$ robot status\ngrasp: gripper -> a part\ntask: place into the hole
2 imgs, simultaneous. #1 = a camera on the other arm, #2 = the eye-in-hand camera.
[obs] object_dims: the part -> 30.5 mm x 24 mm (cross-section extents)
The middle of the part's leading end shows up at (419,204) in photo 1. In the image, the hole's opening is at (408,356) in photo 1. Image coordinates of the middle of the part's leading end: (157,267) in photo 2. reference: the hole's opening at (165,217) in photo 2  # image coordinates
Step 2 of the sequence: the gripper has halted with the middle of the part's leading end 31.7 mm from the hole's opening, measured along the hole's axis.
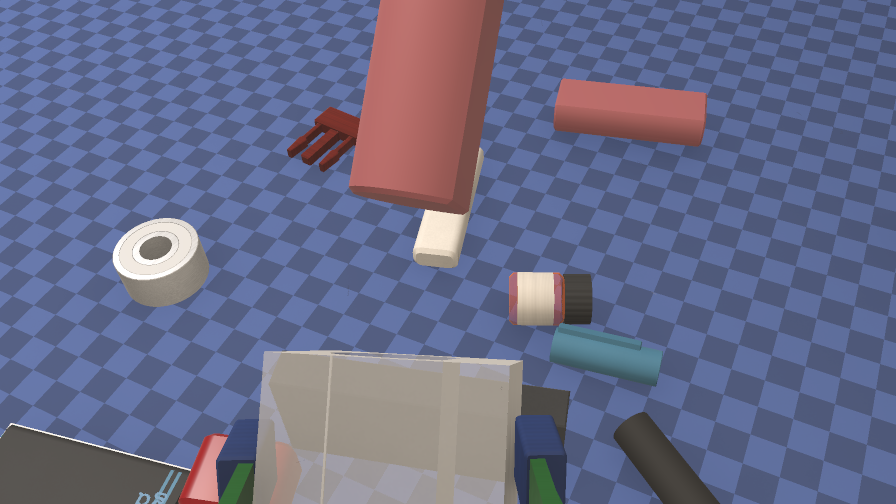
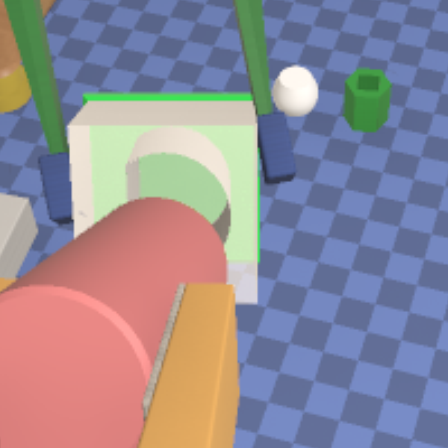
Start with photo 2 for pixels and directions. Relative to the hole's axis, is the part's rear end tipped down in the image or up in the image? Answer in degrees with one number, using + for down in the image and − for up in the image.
-4
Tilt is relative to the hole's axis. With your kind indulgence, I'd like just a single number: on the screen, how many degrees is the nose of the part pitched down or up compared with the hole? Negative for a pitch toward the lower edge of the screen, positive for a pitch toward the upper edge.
-4°
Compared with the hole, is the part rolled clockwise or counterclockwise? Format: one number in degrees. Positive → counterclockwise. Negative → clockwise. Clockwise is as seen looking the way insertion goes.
0
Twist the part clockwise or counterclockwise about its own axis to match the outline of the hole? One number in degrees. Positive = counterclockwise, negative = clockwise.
0
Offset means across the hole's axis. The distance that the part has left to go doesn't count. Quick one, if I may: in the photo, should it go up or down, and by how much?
Up, 2.9 mm
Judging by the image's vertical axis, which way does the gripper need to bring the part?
Up
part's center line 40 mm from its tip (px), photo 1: (451,17)
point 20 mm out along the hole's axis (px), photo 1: (413,258)
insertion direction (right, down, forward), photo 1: [-0.05, 0.99, -0.11]
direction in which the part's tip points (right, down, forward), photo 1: [-0.17, 0.99, -0.01]
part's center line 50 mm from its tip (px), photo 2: (101,330)
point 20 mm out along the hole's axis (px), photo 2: (161,239)
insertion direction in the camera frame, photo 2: [-0.05, -0.33, 0.94]
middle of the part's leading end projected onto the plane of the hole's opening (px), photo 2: (165,229)
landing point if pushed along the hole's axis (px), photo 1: (411,356)
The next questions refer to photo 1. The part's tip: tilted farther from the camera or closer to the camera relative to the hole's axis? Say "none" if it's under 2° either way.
farther
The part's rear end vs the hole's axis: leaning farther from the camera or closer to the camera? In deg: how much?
closer, 6°
